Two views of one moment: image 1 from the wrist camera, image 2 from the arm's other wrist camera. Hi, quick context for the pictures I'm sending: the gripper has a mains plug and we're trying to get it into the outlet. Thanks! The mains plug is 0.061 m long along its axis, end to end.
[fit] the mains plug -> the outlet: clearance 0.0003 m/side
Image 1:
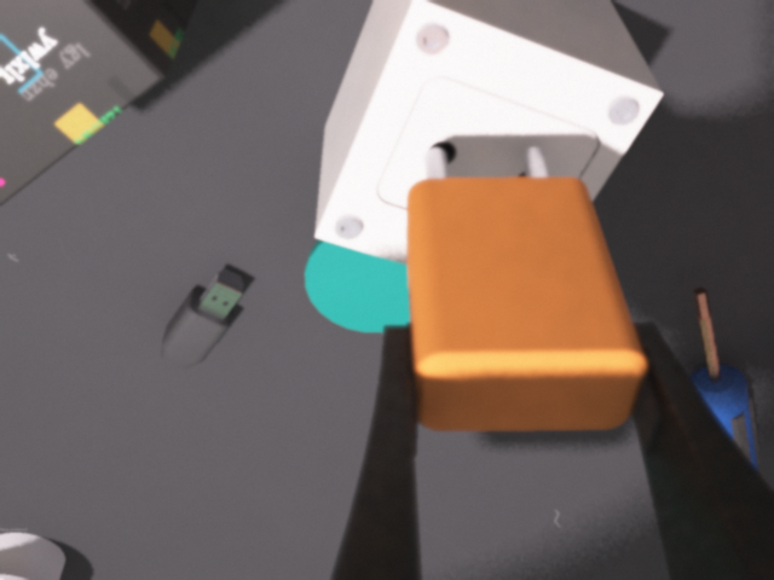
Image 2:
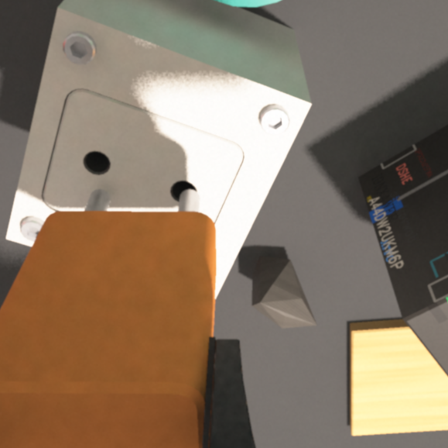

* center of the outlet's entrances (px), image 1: (486, 168)
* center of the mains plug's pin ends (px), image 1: (483, 155)
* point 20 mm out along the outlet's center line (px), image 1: (497, 227)
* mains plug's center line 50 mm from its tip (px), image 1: (517, 339)
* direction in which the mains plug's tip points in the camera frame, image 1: [-0.02, -0.67, 0.74]
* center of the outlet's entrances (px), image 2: (140, 177)
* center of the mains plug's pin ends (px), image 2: (145, 197)
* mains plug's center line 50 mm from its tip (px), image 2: (101, 368)
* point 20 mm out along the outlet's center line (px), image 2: (126, 232)
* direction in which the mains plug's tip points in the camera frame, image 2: [0.01, -0.54, 0.84]
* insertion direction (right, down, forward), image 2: [0.00, -0.57, 0.82]
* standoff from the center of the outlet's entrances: 2 mm
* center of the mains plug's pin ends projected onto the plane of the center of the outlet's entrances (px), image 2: (146, 193)
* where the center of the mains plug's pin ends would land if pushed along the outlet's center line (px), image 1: (483, 151)
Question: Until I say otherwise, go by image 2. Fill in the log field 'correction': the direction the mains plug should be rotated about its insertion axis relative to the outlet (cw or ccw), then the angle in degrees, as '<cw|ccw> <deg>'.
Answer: cw 21.4
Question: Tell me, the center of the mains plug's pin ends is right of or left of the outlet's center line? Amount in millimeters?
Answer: right, 2 mm
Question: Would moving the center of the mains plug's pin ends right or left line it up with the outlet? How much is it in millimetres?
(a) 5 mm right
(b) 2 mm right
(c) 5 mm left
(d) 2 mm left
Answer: d
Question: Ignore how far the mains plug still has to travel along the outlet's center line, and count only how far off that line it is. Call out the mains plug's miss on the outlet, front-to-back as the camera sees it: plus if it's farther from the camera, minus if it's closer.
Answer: +3 mm
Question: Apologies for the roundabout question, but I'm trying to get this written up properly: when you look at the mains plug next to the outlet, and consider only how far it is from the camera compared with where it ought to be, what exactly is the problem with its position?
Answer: It's too far from the camera
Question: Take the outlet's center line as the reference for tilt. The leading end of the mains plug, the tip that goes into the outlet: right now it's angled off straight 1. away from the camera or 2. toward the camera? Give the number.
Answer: 1
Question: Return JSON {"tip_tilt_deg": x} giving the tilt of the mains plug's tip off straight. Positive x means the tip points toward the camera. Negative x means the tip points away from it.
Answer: {"tip_tilt_deg": -1.9}
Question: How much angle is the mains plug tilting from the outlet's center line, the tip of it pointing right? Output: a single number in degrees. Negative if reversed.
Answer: 0.8
